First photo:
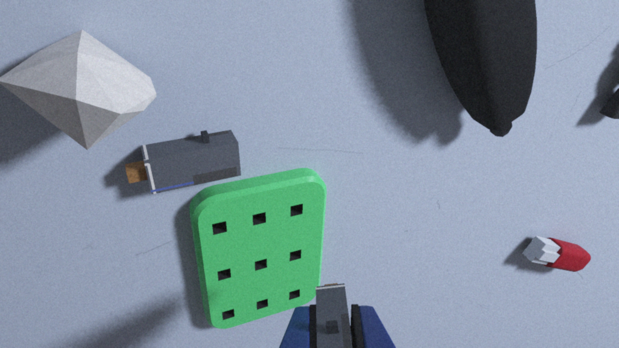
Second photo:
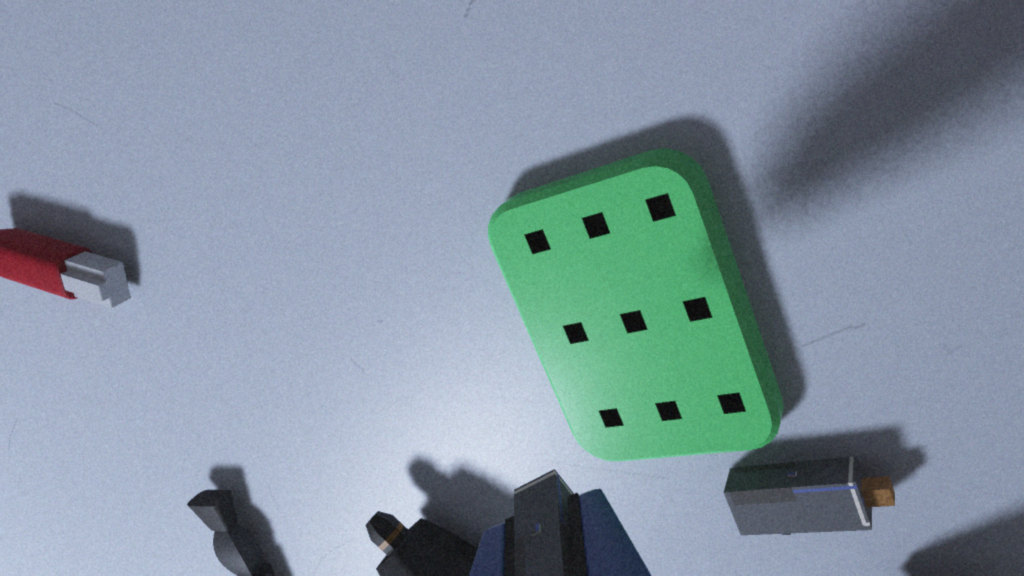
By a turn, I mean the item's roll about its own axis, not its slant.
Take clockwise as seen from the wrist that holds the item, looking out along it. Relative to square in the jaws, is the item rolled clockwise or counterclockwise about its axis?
Counterclockwise
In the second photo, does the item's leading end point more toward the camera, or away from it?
Away
